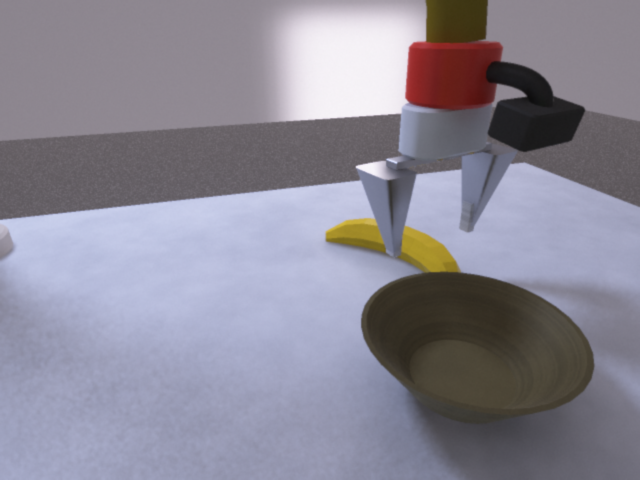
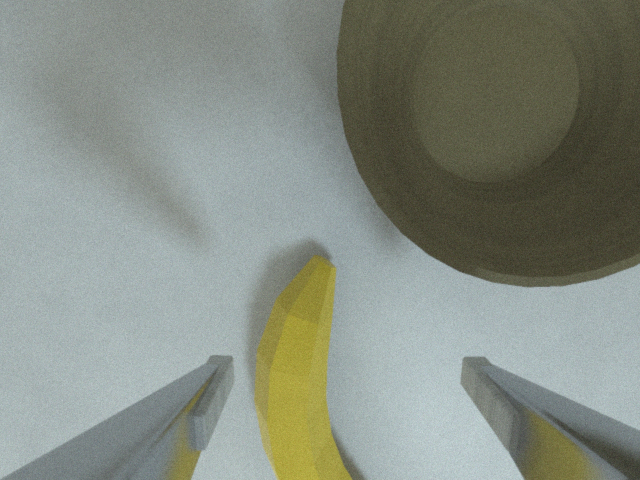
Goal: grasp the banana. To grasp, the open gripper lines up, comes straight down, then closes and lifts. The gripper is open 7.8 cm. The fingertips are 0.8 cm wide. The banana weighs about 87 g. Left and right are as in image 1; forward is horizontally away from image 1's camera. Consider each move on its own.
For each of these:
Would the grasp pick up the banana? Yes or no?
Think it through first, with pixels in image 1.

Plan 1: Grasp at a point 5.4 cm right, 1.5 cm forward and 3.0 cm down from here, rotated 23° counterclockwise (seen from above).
Open fingertips: (469, 280) and (494, 246)
Their height above the table: 1.5 cm
Way in: clear.
Between the pads: nothing. They close 0.6 cm to the side of it.
Answer: No

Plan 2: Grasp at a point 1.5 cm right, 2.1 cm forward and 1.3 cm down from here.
Open fingertips: (409, 253) and (470, 233)
Their height above the table: 3.2 cm
Way in: clear.
Between the pads: nothing. They close 0.4 cm short of it.
Answer: No
